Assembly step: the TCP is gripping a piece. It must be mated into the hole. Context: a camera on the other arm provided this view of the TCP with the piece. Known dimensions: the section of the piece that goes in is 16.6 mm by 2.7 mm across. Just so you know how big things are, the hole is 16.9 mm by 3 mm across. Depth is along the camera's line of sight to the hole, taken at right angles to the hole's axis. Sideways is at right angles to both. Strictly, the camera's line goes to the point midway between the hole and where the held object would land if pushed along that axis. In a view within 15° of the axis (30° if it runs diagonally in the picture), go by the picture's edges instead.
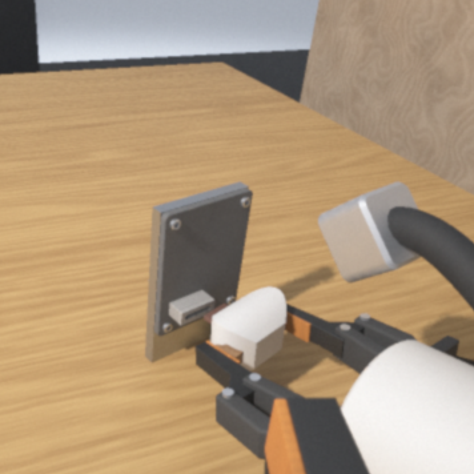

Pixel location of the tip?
[214, 311]
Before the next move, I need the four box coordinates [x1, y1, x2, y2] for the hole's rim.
[185, 305, 210, 319]
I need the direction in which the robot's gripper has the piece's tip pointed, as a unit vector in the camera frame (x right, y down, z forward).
[-0.65, -0.39, 0.65]
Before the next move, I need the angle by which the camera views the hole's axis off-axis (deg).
55°
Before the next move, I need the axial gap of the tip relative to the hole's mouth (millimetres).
2 mm
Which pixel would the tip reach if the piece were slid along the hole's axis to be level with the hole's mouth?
[211, 308]
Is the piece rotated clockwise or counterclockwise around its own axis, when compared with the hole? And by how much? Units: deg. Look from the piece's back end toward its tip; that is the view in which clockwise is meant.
Counterclockwise, 3°
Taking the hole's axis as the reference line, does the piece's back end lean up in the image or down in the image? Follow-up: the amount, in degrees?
Up, 6°
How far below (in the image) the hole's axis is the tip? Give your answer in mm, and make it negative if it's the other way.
-6
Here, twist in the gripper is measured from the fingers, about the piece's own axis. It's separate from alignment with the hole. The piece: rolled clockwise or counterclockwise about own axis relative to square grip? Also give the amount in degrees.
Counterclockwise, 3°
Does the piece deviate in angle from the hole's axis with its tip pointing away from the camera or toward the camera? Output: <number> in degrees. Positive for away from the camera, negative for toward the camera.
-2
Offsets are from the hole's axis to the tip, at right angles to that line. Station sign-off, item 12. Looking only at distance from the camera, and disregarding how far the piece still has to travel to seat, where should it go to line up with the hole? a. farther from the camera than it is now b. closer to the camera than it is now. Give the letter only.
b
